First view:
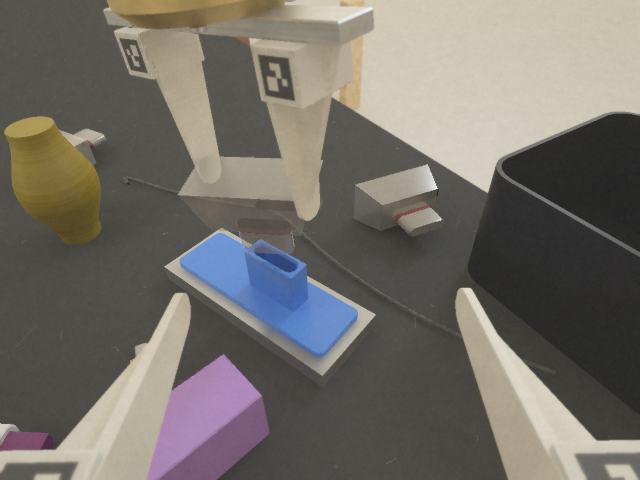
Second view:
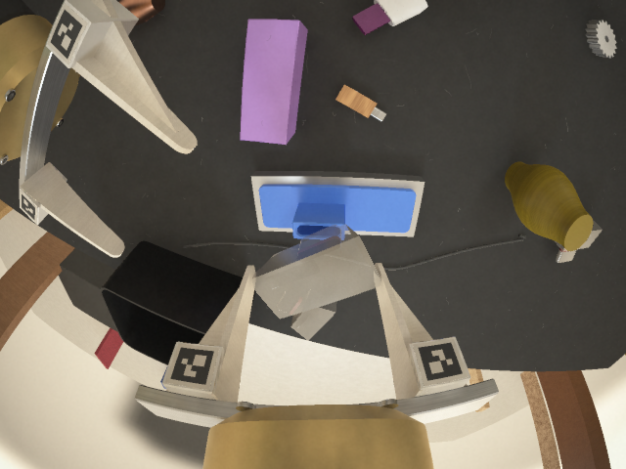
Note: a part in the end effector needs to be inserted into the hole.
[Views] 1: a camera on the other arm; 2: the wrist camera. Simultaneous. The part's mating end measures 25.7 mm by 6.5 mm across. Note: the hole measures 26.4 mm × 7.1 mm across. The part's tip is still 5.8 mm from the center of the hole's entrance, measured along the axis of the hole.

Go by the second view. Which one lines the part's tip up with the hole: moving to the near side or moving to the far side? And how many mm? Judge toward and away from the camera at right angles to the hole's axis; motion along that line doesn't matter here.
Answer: Far side, 1.5 mm

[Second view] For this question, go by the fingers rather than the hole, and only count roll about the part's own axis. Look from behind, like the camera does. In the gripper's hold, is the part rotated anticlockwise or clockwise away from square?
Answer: It's rotated anticlockwise by 28 degrees.

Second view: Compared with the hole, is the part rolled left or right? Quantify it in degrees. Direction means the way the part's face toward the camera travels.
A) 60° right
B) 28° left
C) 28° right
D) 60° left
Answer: B

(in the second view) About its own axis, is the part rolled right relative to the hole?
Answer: No

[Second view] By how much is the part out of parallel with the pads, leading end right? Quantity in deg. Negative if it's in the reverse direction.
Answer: 6

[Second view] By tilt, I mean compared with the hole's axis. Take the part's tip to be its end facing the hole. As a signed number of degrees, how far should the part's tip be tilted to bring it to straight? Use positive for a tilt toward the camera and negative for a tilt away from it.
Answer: +5°

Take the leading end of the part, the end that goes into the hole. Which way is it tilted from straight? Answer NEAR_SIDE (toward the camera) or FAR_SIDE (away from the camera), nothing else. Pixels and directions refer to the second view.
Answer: FAR_SIDE
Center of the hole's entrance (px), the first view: (274, 257)
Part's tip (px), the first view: (269, 248)
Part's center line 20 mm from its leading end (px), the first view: (261, 218)
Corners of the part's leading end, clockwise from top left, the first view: (247, 242), (294, 246), (291, 255), (243, 251)
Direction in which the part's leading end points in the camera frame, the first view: [0.08, 0.71, 0.70]
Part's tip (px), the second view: (320, 235)
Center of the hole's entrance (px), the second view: (318, 231)
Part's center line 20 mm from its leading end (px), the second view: (317, 254)
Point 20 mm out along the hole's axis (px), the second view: (315, 252)
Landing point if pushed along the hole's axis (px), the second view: (321, 229)
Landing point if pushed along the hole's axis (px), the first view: (270, 257)
